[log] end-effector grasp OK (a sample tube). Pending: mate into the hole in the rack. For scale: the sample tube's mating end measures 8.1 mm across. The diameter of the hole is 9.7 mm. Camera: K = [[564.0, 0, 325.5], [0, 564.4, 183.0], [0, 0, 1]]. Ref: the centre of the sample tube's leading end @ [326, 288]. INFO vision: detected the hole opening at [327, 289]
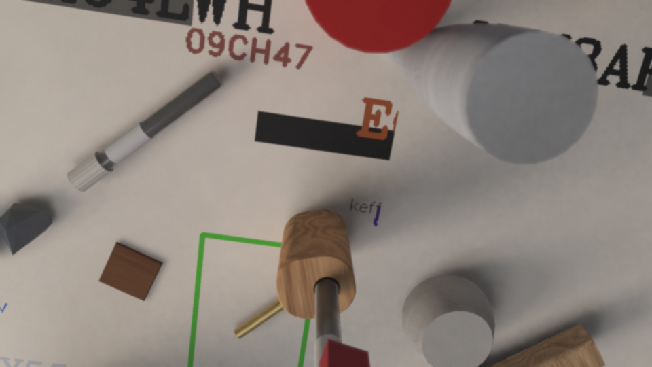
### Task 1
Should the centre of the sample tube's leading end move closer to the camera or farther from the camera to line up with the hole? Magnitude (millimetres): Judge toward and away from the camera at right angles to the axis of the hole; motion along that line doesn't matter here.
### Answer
farther, 0.3 mm
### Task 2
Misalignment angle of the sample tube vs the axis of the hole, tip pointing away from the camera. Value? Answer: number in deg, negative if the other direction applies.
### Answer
0
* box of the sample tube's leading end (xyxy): [316, 279, 336, 297]
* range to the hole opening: 20.5 cm
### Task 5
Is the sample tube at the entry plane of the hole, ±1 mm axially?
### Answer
yes
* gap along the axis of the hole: 0.2 mm
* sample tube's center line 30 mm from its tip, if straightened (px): [328, 334]
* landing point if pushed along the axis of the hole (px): [326, 288]
